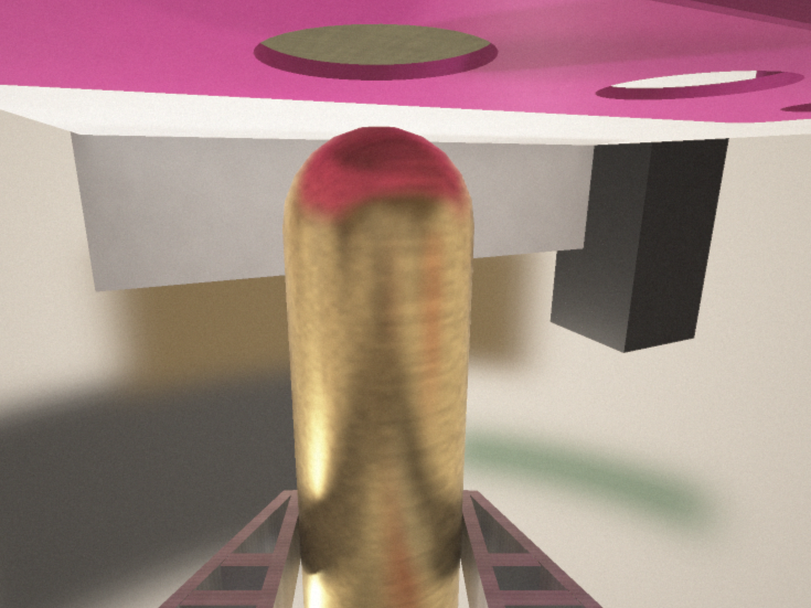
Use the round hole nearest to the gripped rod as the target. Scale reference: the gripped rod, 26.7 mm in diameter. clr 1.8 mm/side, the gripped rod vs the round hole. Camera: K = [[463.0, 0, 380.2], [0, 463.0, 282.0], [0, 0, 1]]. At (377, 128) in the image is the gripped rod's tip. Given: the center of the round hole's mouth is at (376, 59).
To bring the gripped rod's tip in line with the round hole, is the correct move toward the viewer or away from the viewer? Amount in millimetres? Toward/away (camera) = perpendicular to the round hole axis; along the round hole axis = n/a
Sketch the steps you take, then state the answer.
Tip at (377, 128), round hole at (376, 59)
Gap along the axis ≈ 8.2 mm
Pushed straight in, it lands at (377, 61)
Its miss has a component of 2.4 px away from the viewer
Scale that way ≈ 1.71 px/mm
Offset = 2.4 / 1.71 = 1.4 mm
=> 1.4 mm toward
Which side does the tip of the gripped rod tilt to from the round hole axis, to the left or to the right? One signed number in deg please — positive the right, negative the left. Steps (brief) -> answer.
Tip at (377, 128)
50 mm back along its center line: (380, 454)
If it were straight, that would be at (378, 453)
The difference has a component of 1.4 px to the right
At about 6.21 px/mm, that's 1.4 / 6.21 = 0.2 mm
Its tail end leans asin(0.2 / 50) = 0° that way
=> 0
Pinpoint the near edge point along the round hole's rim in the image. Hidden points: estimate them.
(375, 24)
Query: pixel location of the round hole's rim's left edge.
(257, 59)
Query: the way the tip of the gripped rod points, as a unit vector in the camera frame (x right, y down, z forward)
[-0.01, -0.97, -0.24]
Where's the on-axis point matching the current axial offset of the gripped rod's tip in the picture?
(376, 127)
